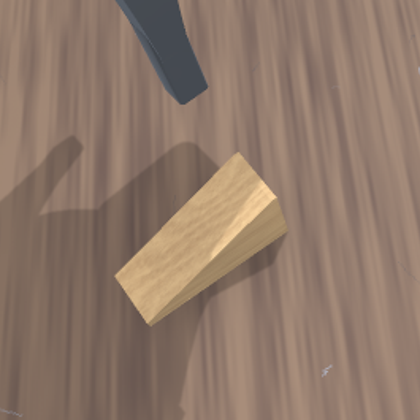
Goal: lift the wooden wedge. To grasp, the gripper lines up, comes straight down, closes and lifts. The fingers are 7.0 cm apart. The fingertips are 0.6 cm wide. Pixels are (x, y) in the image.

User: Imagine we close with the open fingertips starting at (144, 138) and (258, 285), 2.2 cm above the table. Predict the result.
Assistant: The fingers miss it, and close on air.
